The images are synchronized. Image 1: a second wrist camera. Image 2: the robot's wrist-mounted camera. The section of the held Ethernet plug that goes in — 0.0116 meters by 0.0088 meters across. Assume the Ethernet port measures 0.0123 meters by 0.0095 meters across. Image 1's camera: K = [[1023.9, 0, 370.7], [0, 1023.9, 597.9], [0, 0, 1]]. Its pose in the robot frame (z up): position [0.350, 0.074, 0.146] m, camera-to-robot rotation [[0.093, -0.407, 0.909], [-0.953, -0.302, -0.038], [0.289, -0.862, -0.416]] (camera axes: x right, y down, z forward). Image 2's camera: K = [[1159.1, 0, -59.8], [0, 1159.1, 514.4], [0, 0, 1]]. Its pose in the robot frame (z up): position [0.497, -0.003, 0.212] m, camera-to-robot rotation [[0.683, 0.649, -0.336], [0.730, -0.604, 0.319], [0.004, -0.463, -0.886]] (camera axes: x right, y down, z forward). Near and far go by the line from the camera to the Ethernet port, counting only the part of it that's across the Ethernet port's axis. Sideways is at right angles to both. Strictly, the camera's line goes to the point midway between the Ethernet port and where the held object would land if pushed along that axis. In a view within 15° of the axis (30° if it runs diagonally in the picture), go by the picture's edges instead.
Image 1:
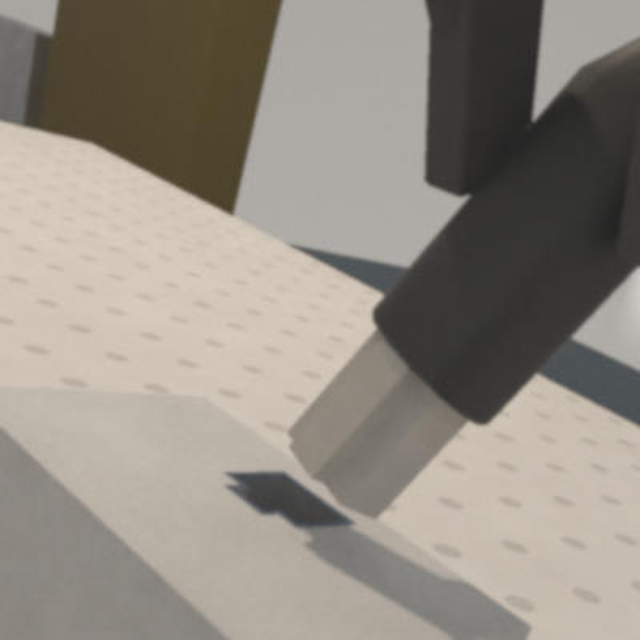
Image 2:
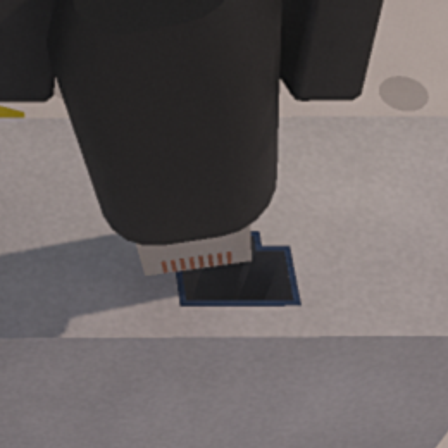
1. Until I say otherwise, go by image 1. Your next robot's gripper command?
Swing the held Ethernet plug's top 24.5° to the left, pivoting on its leading end. Move the held Ethernet plug 3.6 mm to the left and 4.5 mm away from the viewer. Then guide it straight in.
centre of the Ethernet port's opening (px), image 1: (289, 498)
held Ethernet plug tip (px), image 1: (330, 476)
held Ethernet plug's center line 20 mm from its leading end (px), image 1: (460, 333)
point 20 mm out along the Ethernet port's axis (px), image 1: (339, 324)
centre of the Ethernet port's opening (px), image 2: (235, 275)
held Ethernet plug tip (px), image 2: (195, 241)
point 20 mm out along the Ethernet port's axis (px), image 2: (281, 147)
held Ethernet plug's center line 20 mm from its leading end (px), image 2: (183, 164)
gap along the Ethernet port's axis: 5.3 mm
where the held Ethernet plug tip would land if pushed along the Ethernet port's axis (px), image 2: (186, 272)
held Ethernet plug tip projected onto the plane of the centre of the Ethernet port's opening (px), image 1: (317, 521)
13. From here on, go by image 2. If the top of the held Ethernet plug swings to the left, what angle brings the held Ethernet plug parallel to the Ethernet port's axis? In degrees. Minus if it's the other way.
-8.4
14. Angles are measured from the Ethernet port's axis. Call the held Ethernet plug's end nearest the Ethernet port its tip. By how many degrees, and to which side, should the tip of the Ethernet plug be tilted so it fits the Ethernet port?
8.4° to the left
